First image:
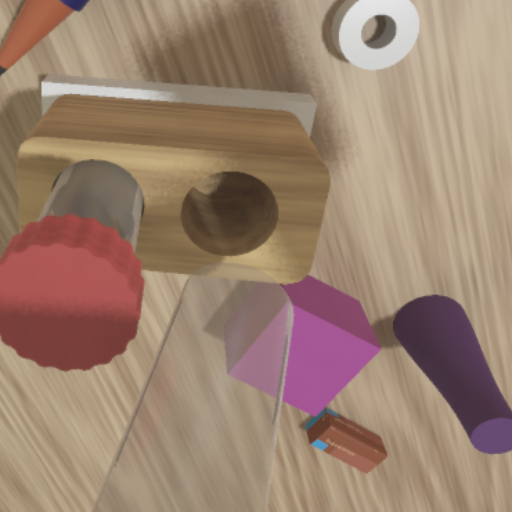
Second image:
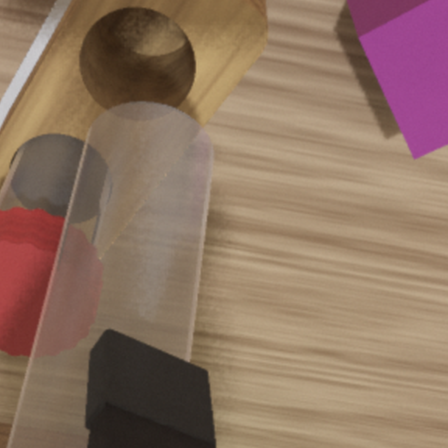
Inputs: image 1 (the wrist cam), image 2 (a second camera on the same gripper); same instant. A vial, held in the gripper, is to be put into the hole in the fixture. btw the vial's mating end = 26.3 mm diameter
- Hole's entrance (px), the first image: [229, 215]
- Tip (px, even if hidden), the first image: [236, 305]
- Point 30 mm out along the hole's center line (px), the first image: [237, 275]
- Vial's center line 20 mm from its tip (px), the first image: [219, 368]
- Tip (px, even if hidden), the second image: [150, 149]
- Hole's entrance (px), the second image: [137, 66]
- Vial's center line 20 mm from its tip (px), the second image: [136, 223]
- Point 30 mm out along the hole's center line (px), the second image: [122, 127]
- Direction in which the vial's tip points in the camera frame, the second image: [0.13, -0.82, 0.55]
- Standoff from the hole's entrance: 33 mm
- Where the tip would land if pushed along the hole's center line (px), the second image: [162, 81]
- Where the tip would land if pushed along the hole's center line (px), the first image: [227, 235]

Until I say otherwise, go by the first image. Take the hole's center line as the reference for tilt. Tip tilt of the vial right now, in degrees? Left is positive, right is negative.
-15°

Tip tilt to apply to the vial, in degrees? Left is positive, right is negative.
+15°

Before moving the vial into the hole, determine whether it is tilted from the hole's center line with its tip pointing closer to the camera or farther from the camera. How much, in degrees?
2° closer

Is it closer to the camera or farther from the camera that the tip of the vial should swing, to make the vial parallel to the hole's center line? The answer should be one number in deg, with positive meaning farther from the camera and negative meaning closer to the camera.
2

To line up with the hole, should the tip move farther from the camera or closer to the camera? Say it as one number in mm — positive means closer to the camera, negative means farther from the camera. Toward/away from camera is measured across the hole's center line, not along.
7

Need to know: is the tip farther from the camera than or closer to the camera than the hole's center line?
Farther

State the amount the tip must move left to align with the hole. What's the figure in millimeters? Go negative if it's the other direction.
-1

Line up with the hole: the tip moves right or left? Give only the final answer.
Right
